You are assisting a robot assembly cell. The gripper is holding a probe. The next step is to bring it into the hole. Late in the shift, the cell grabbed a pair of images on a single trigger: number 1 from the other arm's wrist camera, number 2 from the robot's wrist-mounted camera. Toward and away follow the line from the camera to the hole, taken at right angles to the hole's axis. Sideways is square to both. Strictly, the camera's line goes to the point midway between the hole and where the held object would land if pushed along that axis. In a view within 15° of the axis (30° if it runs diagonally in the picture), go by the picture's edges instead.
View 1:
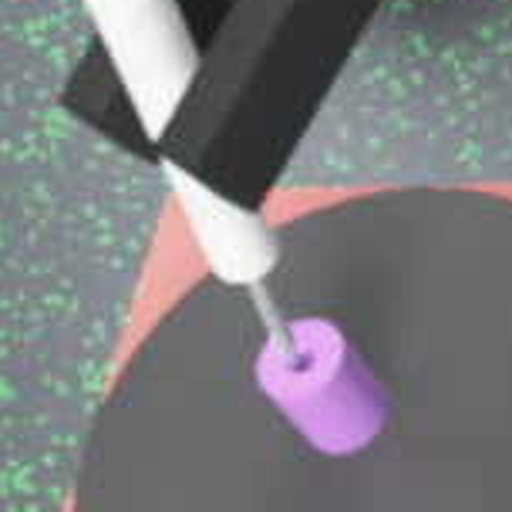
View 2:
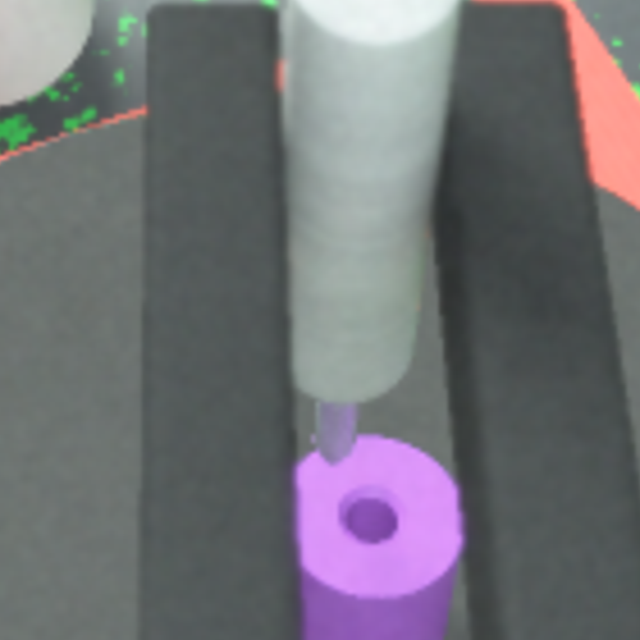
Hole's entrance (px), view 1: [300, 359]
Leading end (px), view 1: [295, 364]
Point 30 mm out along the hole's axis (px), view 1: [160, 194]
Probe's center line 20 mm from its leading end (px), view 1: [235, 232]
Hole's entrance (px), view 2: [372, 515]
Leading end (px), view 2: [332, 464]
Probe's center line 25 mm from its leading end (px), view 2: [349, 265]
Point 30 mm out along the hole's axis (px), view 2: [423, 173]
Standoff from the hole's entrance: 0.003 m
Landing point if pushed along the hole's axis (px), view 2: [329, 491]
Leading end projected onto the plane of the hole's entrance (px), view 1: [306, 377]
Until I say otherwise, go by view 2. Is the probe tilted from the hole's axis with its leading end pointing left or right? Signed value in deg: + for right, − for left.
1
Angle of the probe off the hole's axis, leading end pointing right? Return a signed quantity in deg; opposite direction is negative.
1
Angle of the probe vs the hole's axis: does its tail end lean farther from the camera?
No
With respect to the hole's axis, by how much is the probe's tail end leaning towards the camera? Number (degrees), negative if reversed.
11
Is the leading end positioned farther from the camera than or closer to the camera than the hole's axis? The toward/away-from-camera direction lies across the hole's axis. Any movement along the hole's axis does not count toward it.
Farther
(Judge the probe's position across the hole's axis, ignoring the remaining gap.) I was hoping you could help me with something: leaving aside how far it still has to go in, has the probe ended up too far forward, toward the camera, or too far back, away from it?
back
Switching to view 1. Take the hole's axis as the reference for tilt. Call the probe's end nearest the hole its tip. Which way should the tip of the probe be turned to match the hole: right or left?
Right
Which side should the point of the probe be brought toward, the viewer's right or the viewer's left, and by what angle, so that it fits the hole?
The viewer's right, 11°
